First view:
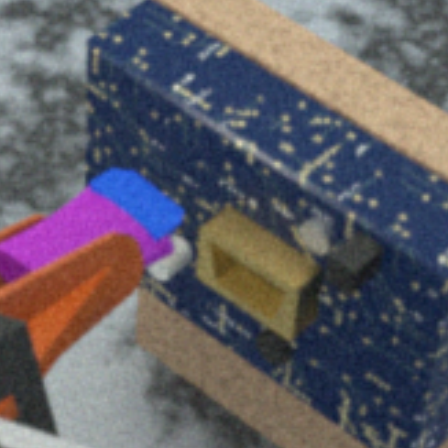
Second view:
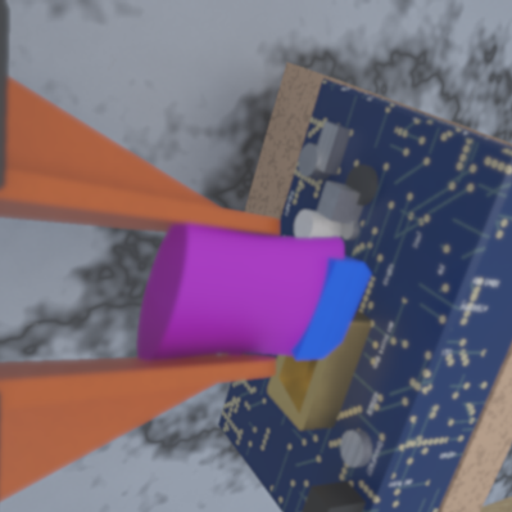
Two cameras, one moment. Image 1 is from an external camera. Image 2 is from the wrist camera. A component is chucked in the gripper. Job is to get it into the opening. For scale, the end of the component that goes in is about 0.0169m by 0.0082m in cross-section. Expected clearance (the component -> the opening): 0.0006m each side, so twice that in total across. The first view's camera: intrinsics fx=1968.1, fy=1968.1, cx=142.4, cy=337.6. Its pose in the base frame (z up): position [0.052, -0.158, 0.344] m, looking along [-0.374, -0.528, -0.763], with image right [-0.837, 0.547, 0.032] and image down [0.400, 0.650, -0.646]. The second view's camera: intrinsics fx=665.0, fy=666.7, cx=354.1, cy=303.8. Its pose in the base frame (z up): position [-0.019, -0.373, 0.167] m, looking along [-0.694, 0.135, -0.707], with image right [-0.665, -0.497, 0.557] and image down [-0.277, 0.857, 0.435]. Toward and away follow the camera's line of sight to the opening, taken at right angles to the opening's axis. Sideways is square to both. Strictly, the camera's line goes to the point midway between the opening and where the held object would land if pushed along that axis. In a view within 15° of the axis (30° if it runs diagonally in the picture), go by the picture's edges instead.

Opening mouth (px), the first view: (245, 283)
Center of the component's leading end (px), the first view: (155, 202)
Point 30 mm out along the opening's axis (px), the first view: (133, 375)
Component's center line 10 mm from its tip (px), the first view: (118, 227)
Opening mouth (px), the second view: (301, 358)
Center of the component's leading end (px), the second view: (344, 298)
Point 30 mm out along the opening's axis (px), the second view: (145, 357)
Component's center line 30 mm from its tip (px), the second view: (176, 294)
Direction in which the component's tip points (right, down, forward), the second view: [0.71, 0.01, 0.71]
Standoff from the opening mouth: 5.5 mm
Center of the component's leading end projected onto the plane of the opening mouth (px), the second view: (370, 300)
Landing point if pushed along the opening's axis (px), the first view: (176, 186)

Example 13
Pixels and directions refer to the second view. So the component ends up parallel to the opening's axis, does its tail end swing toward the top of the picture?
Yes

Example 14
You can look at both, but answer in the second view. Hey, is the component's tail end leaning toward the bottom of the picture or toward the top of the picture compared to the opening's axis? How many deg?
Down, 2 deg

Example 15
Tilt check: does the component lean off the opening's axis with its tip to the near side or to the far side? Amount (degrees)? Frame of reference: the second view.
Far side, 5 deg

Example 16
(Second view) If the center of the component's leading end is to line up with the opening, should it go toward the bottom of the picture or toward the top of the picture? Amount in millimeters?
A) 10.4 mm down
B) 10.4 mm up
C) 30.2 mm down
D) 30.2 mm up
A

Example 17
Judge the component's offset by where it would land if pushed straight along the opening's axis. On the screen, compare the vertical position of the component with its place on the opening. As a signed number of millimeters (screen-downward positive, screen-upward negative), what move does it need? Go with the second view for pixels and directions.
+10.4 mm

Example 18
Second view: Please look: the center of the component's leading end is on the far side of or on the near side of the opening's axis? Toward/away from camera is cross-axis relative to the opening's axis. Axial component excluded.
Near side

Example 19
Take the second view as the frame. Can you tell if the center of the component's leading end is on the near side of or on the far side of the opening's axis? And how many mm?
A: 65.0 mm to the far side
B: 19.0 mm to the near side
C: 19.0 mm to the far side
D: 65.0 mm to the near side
B

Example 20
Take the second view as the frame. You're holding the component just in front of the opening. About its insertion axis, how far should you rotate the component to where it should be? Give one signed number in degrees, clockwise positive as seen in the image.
-5°

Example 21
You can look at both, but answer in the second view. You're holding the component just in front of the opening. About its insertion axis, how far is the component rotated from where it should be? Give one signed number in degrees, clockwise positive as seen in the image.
+5°

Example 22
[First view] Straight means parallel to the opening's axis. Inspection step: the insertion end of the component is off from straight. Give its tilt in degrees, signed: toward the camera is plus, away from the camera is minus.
-5°

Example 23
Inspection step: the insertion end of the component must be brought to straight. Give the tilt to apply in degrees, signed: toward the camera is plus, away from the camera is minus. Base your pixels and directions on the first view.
5°
